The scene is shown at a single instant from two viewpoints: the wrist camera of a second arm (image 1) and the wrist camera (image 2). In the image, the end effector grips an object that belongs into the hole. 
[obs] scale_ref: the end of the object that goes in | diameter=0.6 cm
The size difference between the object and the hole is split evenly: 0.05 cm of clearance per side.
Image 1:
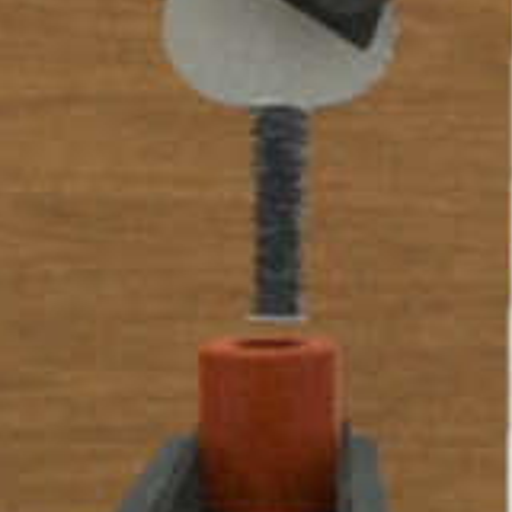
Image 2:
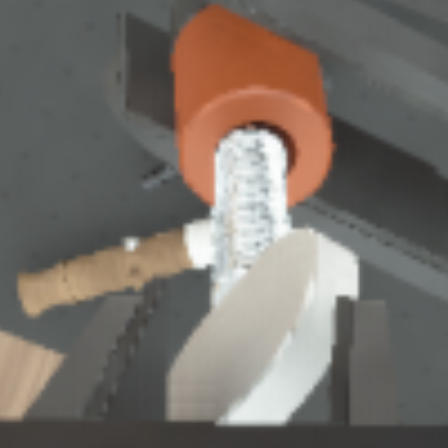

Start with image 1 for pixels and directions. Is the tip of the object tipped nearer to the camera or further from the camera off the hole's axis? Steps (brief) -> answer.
If it were straight, the object would be seen about 83° from end-on
It's seen about 88° from end-on
Its back end leans 88 - 83 = 5° further from the camera, so its tip points nearer to the camera
Answer: nearer
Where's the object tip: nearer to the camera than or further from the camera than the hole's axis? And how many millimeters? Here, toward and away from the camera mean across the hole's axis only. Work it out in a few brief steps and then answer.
Image 1: tip at (277, 321), hole at (268, 343)
Image 2: tip at (250, 156), hole at (256, 155)
Let g be the gap along the axis, d the offset away from image 1's camera, and s the offset to the right in image 1
s ≈ 0.8 mm
In image 1 it looks 2.1 mm out along the axis: 0.99 g + 0.14 d = 2.1
In image 2 it looks -0.5 mm across the axis (right is positive): -0.82 d + 0.57 s = -0.5
Solving: g = 2.0 mm, d = 1.2 mm
Answer: further, 1.2 mm
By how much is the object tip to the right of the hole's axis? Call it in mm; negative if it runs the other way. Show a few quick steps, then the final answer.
Tip at (277, 321), hole at (268, 343)
Gap along the axis ≈ 2.0 mm
Pushed straight in, it lands at (277, 342)
Its miss has a component of 8.8 px to the right
Scale that way ≈ 10.64 px/mm
Offset = 8.8 / 10.64 = 0.8 mm
Answer: 0.8
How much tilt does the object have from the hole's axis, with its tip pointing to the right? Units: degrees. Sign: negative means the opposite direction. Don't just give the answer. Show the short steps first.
Tip at (277, 321)
20 mm back along its center line: (278, 106)
If it were straight, that would be at (275, 105)
The difference has a component of 3.1 px to the right
At about 10.82 px/mm, that's 3.1 / 10.82 = 0.3 mm
Its back end leans asin(0.3 / 20) = 1° that way, so its tip points to the left
Answer: -1
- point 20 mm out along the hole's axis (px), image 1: (267, 126)
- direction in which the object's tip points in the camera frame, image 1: [-0.01, 1.00, 0.08]
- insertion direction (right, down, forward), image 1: [0.00, 0.99, 0.16]
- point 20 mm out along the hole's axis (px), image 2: (273, 304)
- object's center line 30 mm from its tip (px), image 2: (250, 381)
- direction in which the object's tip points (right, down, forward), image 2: [-0.06, -0.56, 0.83]
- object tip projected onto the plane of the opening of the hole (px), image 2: (249, 143)
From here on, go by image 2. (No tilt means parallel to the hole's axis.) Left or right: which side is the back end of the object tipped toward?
Left
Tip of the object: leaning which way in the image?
Right
